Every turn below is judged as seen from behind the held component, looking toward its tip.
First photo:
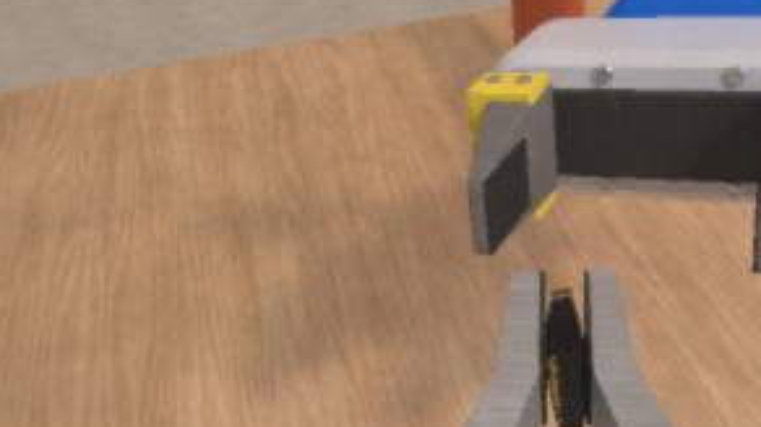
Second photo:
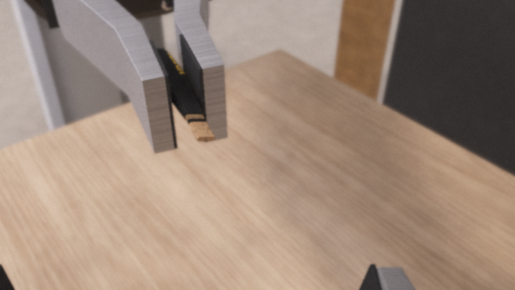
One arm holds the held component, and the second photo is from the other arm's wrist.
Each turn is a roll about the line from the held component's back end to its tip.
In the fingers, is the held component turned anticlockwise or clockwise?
Anticlockwise

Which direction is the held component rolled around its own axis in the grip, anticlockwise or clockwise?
Anticlockwise
